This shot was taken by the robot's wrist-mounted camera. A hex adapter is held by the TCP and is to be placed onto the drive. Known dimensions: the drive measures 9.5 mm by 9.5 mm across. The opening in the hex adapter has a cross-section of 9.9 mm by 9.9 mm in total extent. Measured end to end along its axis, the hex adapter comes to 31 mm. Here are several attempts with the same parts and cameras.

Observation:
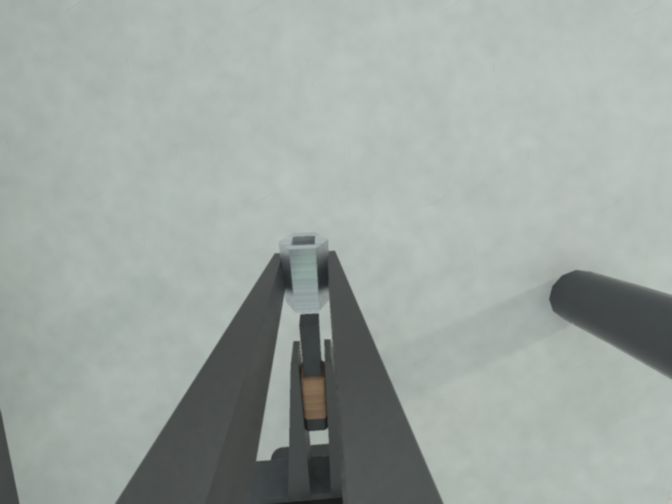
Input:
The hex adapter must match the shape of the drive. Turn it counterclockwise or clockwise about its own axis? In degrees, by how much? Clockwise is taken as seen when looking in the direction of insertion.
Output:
0°
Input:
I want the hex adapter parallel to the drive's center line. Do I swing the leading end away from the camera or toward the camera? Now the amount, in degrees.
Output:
0°
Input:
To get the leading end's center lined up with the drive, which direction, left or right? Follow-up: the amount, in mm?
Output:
0.0 mm
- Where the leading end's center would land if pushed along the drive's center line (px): (309, 319)

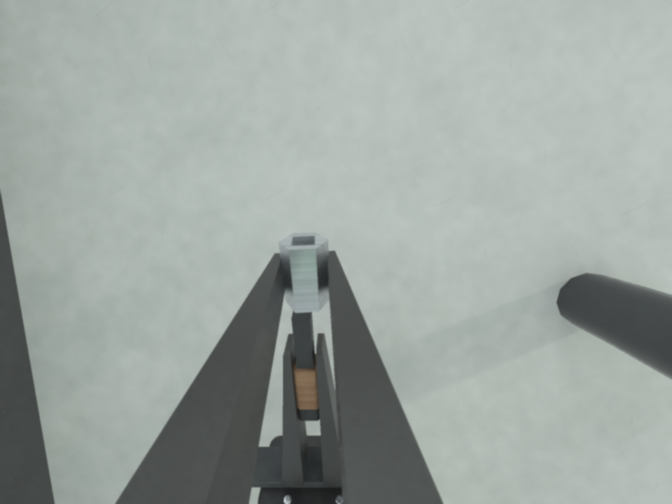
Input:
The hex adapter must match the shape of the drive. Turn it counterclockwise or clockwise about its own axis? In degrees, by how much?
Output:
Clockwise, 4°
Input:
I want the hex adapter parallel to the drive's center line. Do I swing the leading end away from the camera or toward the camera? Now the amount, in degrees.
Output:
0°
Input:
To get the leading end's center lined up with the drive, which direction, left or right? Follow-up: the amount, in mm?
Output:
Left, 3.5 mm
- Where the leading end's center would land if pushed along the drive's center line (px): (309, 319)

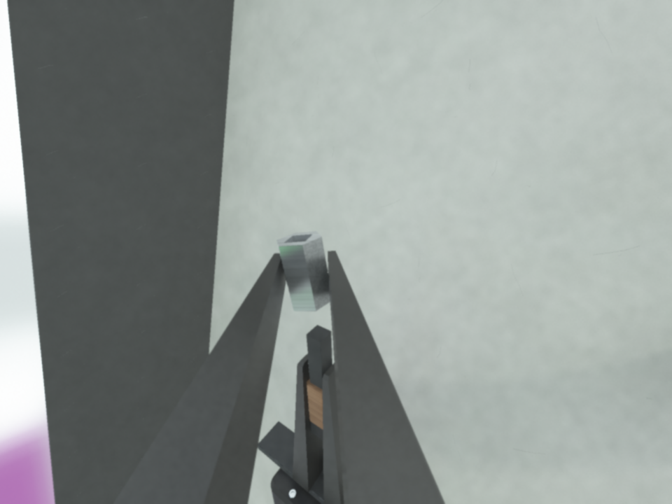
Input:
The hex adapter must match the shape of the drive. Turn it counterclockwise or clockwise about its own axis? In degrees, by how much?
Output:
Clockwise, 21°
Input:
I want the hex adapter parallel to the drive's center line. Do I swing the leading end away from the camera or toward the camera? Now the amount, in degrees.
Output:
Away, 6°
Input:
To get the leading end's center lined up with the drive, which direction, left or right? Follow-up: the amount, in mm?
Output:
Right, 2.6 mm
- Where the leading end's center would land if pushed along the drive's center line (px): (313, 337)

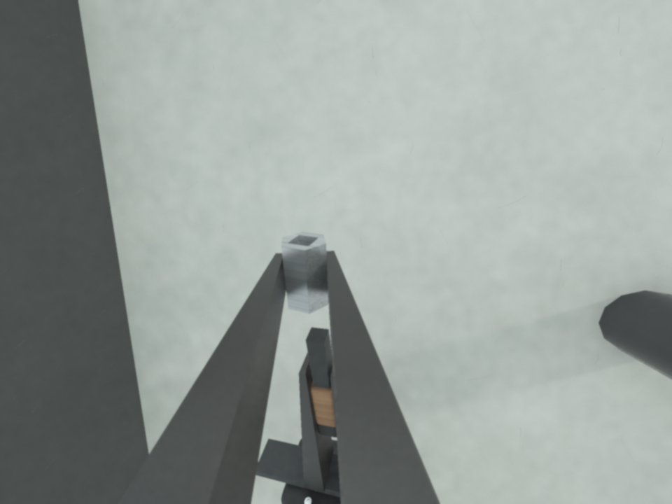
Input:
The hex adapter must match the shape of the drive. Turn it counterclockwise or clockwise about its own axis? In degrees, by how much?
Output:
Counterclockwise, 8°
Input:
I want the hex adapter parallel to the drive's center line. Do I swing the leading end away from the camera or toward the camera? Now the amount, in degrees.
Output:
Away, 2°
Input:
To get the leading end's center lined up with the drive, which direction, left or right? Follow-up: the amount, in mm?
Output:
Right, 2.0 mm
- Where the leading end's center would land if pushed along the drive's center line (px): (312, 330)

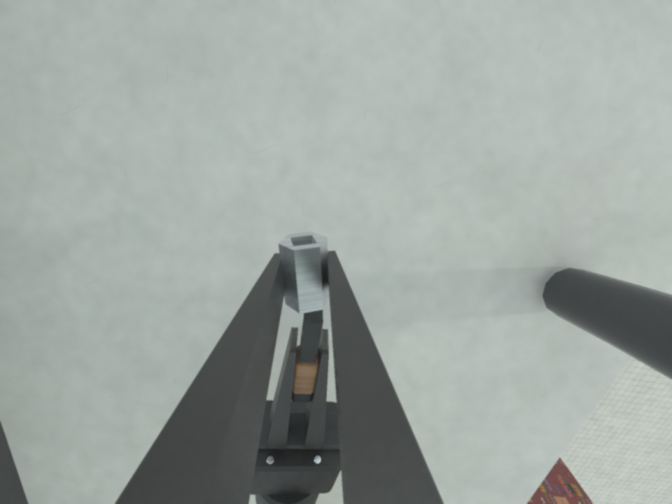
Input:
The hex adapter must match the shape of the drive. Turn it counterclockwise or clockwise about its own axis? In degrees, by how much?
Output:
Clockwise, 12°
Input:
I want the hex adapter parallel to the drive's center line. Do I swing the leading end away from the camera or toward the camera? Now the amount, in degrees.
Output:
Away, 11°
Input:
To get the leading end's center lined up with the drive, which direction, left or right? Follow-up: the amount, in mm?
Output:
Right, 3.7 mm
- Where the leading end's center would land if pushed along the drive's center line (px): (305, 314)

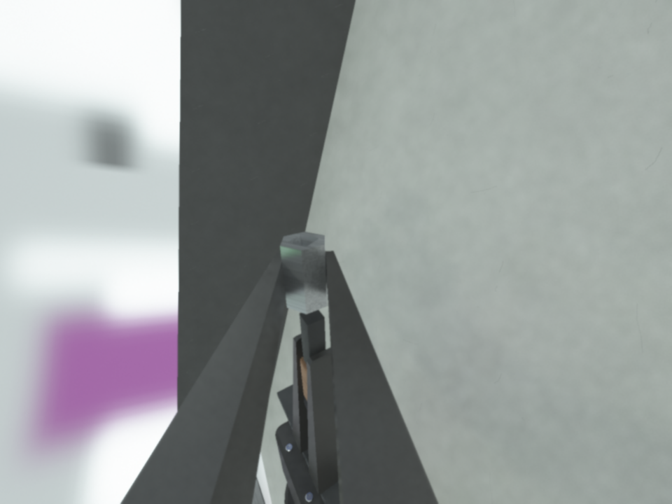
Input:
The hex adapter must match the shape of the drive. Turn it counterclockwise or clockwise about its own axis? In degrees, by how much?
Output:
Clockwise, 31°
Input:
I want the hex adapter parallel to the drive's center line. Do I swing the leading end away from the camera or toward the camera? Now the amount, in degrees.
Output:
Away, 6°
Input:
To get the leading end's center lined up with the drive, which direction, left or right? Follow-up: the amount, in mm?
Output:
Right, 1.4 mm
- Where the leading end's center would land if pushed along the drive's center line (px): (308, 313)

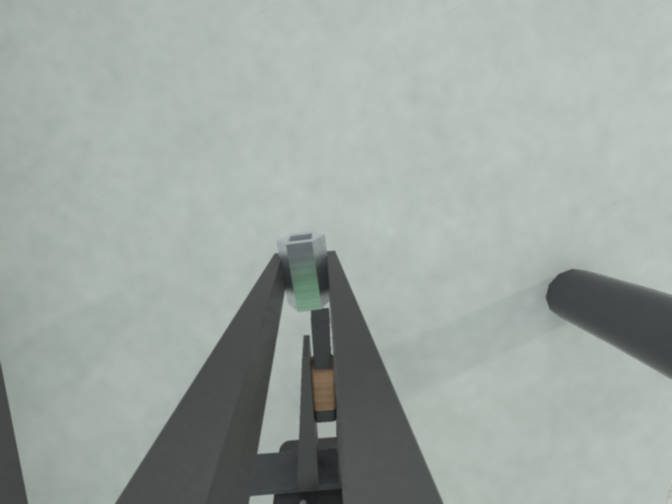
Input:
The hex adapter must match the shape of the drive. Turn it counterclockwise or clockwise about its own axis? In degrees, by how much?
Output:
0°
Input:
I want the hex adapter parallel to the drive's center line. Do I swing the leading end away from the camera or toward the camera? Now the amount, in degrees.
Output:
Away, 7°
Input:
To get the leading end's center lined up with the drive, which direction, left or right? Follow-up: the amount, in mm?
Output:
Right, 4.3 mm
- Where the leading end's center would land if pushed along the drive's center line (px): (311, 323)

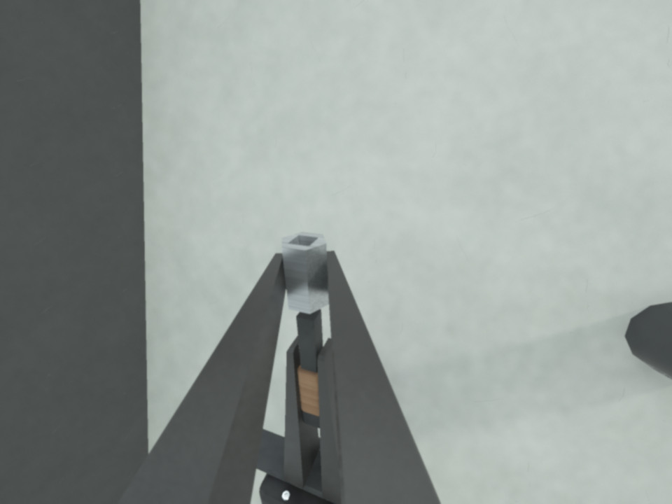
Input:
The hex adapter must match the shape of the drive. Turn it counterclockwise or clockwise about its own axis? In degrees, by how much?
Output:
0°
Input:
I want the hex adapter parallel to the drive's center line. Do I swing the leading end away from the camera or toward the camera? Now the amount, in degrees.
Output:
0°
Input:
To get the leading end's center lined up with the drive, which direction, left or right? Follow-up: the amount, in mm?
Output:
0.0 mm
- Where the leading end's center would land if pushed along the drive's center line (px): (308, 313)
